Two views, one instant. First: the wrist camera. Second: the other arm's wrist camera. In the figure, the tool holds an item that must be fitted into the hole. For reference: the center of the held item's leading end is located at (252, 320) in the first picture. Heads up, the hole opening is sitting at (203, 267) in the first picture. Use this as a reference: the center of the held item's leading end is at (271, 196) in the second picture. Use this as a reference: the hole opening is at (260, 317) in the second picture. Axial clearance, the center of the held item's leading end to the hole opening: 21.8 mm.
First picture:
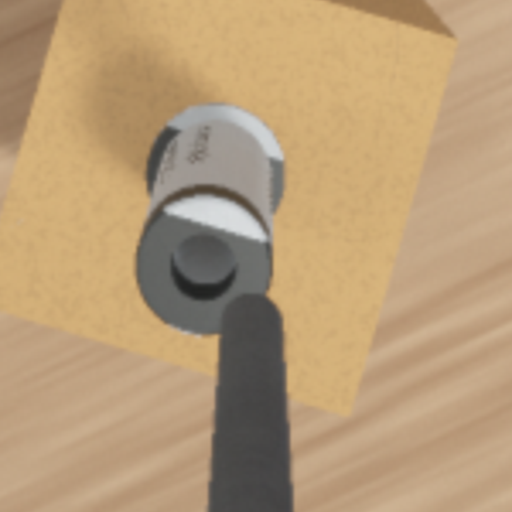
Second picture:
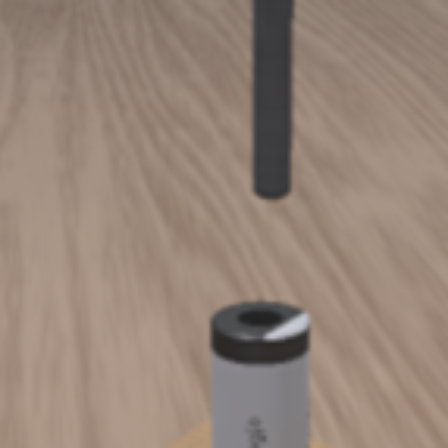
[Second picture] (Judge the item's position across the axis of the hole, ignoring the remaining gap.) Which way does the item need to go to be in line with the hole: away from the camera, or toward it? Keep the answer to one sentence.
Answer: It needs to go away from the camera.
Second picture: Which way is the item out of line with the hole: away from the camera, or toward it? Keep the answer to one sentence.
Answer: It is out of line toward the camera.
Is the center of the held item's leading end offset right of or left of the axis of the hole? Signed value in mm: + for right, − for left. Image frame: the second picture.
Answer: 2
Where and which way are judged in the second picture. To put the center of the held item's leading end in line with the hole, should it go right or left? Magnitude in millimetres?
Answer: Left, 2 mm
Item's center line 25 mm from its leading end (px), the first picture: (250, 469)
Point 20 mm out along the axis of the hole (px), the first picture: (192, 350)
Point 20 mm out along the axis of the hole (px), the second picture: (259, 194)
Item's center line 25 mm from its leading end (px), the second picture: (272, 28)
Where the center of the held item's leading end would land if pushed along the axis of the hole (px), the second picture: (272, 333)
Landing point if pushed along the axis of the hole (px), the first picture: (254, 235)
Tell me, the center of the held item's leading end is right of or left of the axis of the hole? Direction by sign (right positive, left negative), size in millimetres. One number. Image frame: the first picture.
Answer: 5
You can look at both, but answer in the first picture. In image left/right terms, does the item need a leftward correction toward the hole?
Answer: Yes
